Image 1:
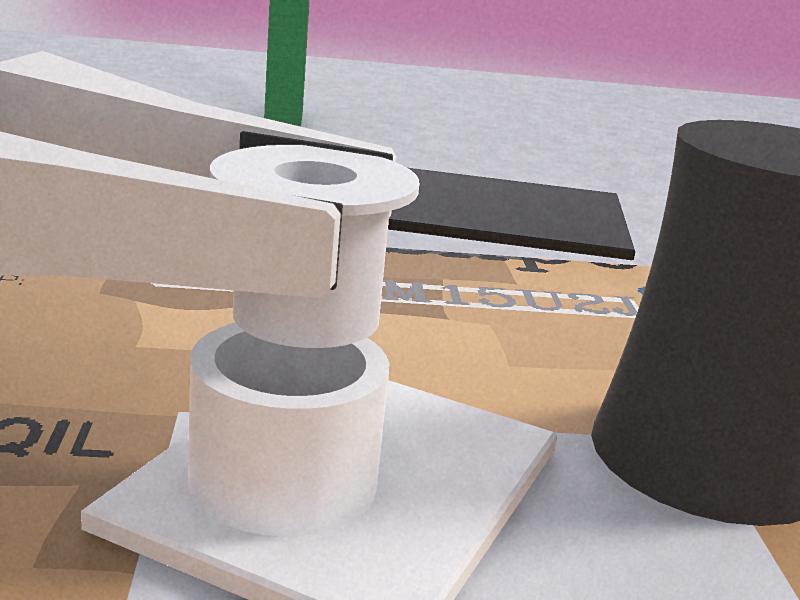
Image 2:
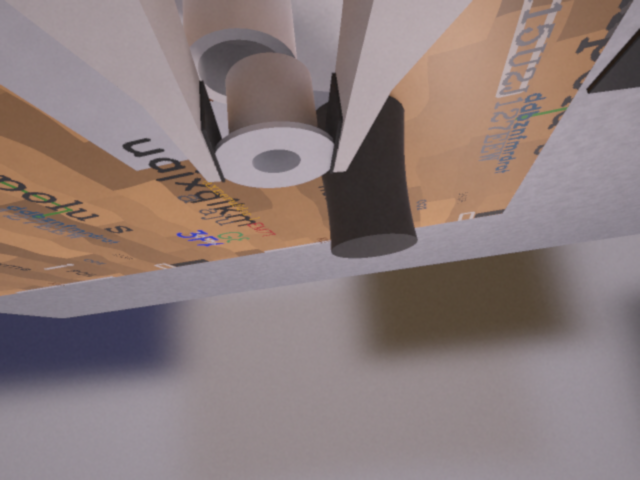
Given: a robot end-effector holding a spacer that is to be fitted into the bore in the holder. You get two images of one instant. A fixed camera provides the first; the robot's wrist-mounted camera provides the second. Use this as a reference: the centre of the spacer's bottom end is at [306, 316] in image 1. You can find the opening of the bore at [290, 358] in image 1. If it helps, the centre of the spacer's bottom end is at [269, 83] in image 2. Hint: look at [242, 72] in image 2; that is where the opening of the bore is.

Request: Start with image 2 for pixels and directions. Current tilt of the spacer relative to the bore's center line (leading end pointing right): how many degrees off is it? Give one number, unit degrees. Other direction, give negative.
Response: -1
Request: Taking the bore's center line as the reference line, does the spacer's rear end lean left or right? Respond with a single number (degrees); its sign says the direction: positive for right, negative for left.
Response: 1
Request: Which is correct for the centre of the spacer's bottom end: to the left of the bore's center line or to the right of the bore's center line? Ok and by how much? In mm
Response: right, 9 mm
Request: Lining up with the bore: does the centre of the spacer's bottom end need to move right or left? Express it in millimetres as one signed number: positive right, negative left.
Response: -9
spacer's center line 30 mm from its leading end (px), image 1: [315, 176]
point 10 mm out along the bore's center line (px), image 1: [293, 314]
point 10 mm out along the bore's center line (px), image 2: [243, 95]
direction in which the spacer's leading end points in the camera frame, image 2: [-0.12, -0.95, 0.29]
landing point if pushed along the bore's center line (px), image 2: [268, 70]
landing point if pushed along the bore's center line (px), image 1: [304, 340]
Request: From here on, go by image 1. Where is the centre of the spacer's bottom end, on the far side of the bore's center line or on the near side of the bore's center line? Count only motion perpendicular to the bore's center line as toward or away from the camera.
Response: far side
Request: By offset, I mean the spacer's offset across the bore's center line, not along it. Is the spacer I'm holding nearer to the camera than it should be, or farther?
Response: It's farther than it should be.
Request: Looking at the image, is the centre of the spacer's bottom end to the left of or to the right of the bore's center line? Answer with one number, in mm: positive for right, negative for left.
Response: 3
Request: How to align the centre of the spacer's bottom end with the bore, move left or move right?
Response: left
